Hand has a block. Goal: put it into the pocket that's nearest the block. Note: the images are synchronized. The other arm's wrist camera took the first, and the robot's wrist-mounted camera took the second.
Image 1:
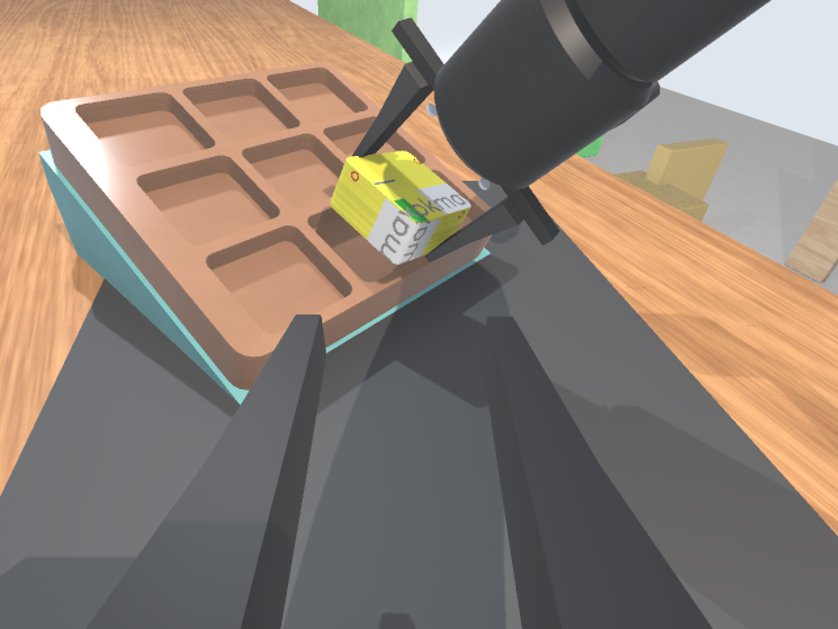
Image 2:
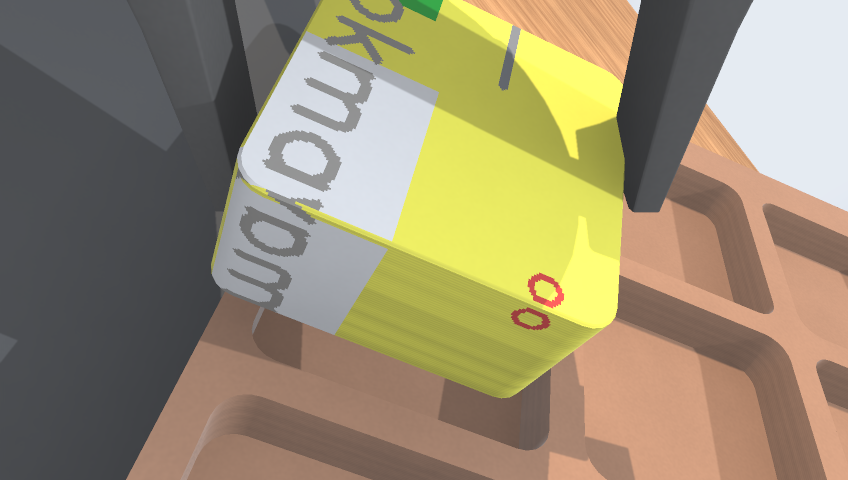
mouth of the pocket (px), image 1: [370, 235]
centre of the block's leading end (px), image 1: [391, 224]
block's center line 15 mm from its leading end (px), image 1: [403, 201]
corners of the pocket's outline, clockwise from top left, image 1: [302, 218], [372, 191], [433, 250], [367, 285]
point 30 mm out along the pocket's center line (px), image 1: [385, 192]
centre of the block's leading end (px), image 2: [405, 219]
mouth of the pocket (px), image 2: [425, 289]
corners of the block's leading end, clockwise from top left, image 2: [311, 64], [552, 173], [519, 408], [199, 284]
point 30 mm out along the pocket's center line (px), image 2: [493, 170]
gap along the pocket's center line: 15.3 mm
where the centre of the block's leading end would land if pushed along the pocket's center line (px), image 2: [377, 277]
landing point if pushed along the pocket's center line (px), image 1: [383, 245]
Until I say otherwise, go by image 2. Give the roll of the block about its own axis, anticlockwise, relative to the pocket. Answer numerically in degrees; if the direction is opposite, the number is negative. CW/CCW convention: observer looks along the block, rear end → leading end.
1
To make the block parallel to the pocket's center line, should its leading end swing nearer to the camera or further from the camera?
nearer
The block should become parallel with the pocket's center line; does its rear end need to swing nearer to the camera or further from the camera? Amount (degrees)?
10° further
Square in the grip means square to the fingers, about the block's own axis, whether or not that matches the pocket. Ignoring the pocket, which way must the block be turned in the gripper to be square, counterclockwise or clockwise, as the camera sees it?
It must be turned counterclockwise in the gripper.
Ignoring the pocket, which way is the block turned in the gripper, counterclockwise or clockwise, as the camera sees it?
It's turned clockwise in the gripper.
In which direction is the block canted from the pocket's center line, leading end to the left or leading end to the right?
left
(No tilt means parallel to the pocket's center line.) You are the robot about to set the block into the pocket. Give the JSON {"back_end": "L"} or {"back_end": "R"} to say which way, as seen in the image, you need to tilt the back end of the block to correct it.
{"back_end": "L"}
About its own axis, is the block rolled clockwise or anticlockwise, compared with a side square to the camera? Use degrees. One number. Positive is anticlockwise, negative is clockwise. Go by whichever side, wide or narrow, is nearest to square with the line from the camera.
12
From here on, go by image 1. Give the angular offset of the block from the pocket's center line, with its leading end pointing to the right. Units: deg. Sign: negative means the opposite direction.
-4
